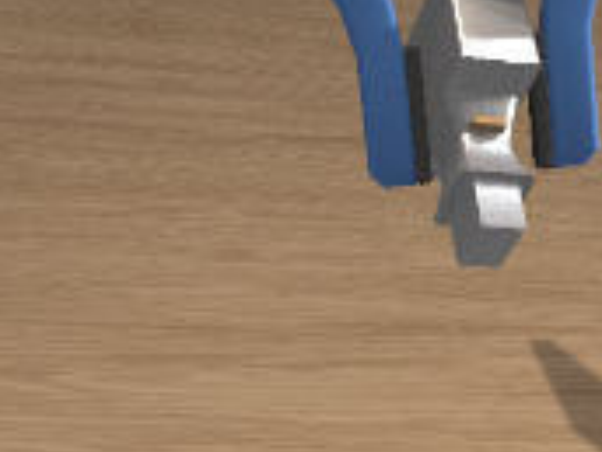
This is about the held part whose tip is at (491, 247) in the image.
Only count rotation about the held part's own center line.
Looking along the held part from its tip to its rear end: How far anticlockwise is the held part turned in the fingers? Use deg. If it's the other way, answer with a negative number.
-19
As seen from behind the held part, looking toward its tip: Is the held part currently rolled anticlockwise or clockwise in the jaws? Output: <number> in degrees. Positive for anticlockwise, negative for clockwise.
19
